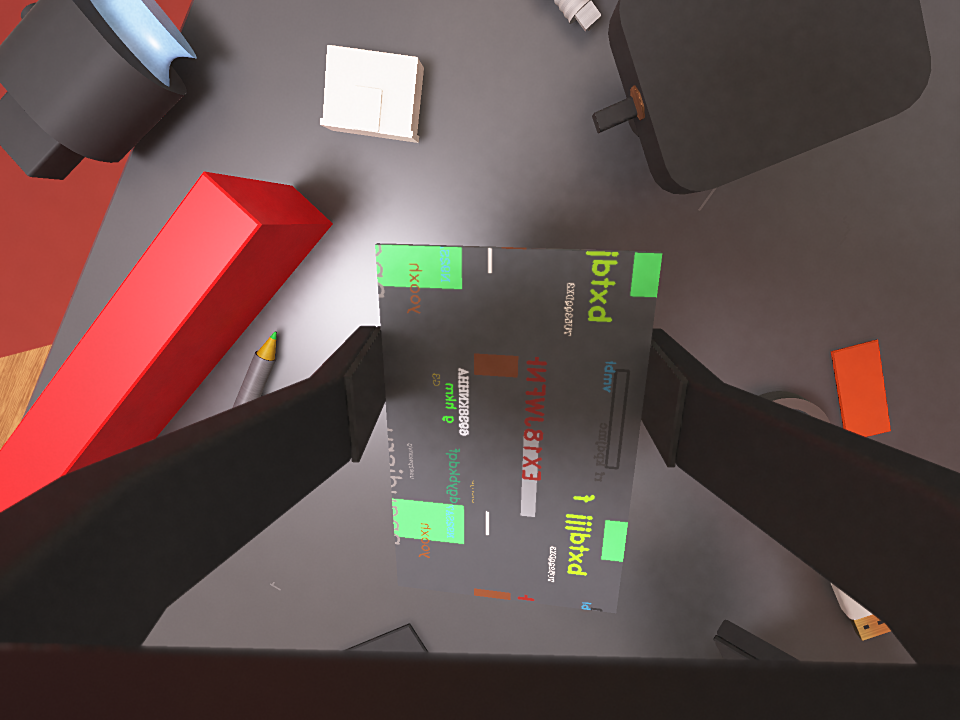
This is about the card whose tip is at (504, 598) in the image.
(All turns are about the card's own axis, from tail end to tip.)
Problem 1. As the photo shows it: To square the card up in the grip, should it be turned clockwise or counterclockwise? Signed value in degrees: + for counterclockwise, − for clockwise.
8

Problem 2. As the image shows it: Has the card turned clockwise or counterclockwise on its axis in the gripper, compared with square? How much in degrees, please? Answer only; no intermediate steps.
clockwise, 8 degrees

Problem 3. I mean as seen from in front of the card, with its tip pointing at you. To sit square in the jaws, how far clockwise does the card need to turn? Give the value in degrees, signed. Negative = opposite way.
8

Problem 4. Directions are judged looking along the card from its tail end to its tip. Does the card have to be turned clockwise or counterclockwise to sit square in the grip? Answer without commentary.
counterclockwise
